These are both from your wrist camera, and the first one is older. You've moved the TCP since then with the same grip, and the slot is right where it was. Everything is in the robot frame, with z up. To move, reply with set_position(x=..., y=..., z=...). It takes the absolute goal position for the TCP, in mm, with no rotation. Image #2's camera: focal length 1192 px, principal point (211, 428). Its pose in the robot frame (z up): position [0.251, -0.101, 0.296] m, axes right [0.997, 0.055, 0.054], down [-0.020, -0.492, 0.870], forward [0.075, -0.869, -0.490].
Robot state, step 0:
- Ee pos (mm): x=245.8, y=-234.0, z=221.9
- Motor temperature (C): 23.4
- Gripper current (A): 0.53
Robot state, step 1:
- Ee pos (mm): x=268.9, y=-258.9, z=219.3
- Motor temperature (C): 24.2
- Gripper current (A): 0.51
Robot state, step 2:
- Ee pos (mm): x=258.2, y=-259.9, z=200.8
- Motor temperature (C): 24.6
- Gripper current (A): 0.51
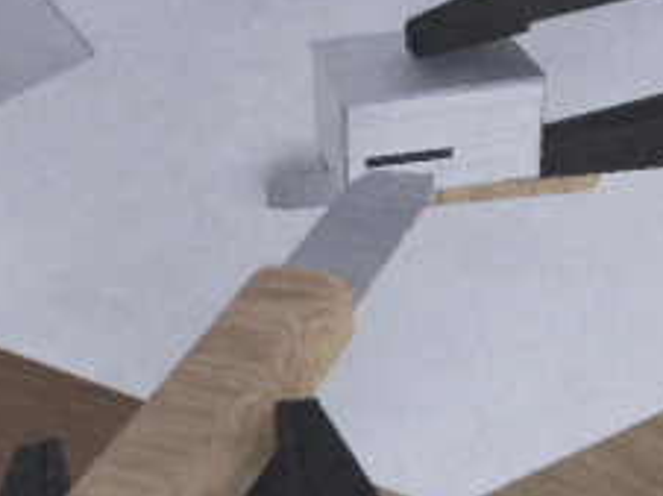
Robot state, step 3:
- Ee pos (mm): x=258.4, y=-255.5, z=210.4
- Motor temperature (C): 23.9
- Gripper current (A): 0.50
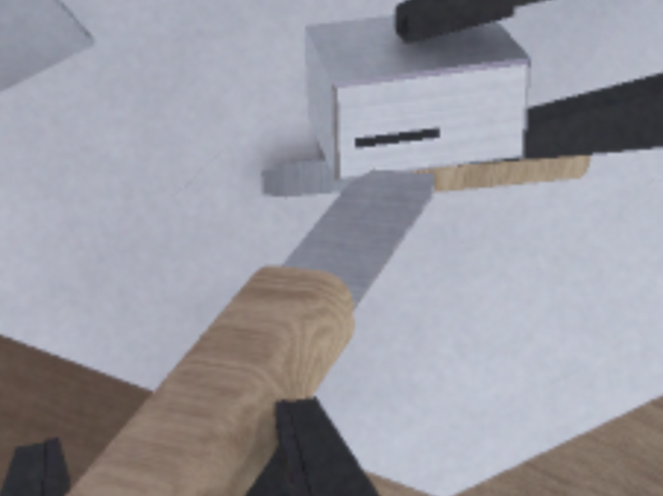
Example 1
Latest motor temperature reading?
23.9 C
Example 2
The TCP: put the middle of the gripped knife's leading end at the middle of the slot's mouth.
set_position(x=262.0, y=-266.4, z=191.0)
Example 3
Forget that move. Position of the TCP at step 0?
x=245.8, y=-234.0, z=221.9
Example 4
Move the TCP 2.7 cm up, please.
set_position(x=258.4, y=-255.5, z=237.4)
